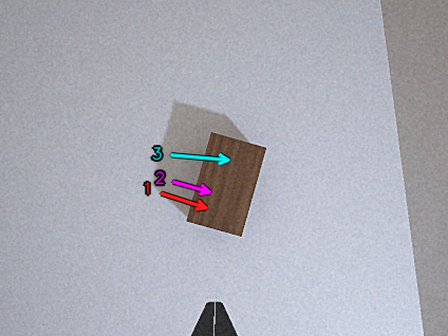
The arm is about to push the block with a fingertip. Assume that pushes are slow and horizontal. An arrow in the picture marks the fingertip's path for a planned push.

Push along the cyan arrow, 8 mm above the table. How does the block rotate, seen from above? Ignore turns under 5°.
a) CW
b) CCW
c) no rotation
a
